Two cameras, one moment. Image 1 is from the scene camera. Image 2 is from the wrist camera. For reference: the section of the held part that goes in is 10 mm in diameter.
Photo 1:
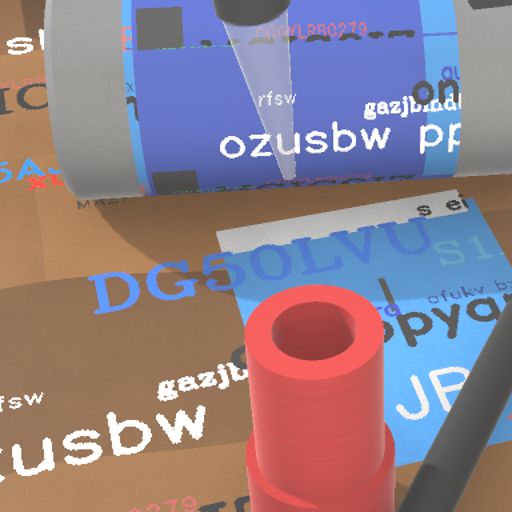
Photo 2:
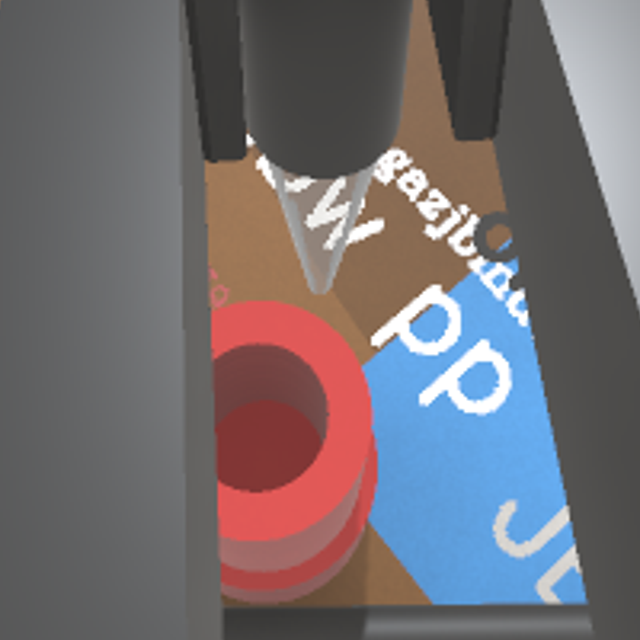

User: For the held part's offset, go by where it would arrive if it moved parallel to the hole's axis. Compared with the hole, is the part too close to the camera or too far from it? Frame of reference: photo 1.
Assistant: Too far

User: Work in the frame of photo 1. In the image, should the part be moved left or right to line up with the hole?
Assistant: Right

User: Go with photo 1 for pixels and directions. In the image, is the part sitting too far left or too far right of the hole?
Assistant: Left

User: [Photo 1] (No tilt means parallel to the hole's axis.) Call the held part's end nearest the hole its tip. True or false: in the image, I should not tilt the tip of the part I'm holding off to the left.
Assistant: False

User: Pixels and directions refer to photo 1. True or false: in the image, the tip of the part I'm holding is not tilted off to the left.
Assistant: True

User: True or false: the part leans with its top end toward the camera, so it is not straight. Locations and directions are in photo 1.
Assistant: False

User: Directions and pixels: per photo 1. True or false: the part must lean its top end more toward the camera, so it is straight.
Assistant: True
